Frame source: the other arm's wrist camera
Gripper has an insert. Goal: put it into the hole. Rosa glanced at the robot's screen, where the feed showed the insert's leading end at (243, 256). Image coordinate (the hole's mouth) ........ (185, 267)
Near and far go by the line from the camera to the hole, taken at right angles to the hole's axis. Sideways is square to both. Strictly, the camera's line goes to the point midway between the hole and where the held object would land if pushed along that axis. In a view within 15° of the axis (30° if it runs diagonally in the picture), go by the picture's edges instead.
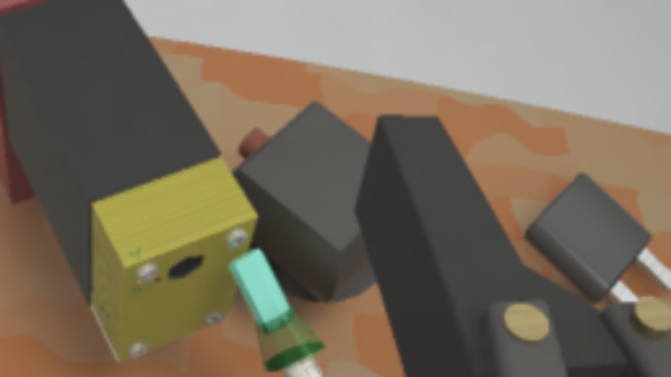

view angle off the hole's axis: 66 degrees
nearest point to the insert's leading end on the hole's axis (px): (192, 279)
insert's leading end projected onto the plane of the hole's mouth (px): (236, 244)
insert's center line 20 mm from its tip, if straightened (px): (282, 324)
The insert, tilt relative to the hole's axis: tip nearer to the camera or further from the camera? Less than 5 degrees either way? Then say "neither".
nearer
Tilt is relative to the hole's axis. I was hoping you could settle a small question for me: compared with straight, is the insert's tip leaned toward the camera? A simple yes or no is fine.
Yes
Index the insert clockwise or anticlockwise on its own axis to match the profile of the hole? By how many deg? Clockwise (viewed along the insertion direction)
Can't tell exactly from this view: probably between 28 degrees clockwise and 6 degrees anticlockwise. A closer look or another angle would help.
